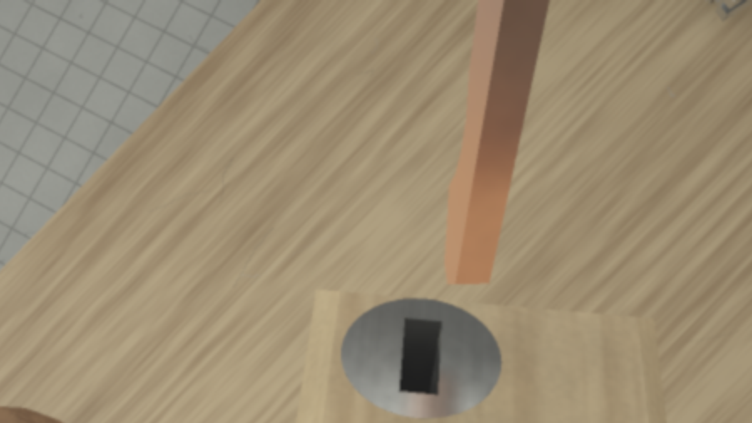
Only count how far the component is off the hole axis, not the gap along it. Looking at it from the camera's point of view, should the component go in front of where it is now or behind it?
front

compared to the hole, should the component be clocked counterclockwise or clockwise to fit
clockwise

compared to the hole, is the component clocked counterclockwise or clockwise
counterclockwise

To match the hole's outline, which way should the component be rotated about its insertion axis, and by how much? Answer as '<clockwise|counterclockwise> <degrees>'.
clockwise 8

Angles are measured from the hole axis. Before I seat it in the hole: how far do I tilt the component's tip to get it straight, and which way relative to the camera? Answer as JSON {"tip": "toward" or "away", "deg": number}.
{"tip": "toward", "deg": 4}

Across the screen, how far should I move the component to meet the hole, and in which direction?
2.2 mm to the left

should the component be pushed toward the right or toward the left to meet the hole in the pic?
toward the left

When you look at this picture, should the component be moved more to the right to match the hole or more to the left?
left
